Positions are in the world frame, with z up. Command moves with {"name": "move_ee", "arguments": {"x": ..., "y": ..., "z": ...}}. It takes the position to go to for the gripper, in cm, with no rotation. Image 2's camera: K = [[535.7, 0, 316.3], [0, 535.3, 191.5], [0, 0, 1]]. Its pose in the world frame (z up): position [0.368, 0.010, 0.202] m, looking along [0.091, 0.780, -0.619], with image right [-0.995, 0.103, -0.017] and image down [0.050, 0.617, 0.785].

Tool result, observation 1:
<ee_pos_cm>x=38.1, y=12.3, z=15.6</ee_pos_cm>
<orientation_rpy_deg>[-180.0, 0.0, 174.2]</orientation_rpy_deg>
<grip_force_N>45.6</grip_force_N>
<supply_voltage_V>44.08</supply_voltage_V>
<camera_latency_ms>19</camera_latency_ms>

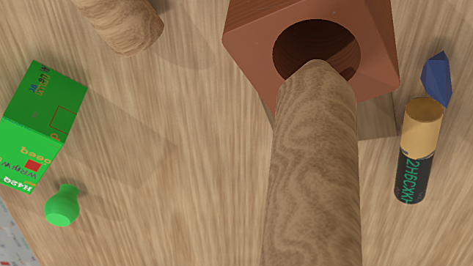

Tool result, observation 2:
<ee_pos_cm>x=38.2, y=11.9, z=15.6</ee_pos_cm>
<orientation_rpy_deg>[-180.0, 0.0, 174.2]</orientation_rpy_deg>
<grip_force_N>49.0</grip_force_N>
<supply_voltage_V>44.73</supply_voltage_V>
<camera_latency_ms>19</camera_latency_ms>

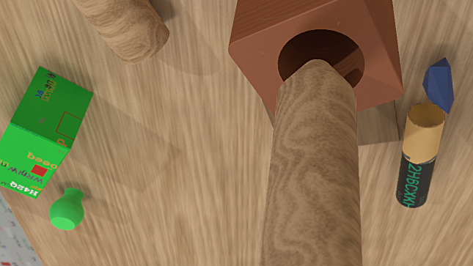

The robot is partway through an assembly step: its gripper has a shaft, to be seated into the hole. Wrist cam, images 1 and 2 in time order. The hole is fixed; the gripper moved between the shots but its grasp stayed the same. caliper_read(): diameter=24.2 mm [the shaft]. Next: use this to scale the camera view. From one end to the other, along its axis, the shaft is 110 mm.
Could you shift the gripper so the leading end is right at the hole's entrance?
{"name": "move_ee", "arguments": {"x": 38.1, "y": 12.1, "z": 15.2}}
